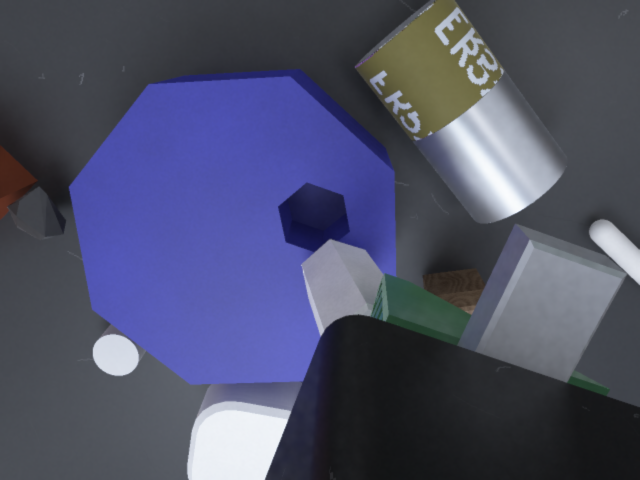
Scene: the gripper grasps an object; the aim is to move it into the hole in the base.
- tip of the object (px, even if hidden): (336, 273)
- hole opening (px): (314, 219)
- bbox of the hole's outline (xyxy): [278, 183, 349, 253]
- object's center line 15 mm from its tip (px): (345, 291)
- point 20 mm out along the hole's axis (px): (310, 241)
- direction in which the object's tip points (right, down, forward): [-0.13, -0.26, 0.96]
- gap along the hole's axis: 4.6 mm
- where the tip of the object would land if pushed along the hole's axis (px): (336, 267)
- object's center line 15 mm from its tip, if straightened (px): (335, 294)

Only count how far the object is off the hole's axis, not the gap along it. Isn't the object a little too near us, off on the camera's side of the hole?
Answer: No

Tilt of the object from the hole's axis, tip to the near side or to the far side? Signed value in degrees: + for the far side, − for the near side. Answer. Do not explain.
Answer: +4

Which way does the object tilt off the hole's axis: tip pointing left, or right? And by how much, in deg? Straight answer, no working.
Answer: 9° left

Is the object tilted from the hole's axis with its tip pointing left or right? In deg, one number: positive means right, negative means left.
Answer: -9

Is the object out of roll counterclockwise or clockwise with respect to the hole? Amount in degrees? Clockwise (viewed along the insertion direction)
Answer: 0°
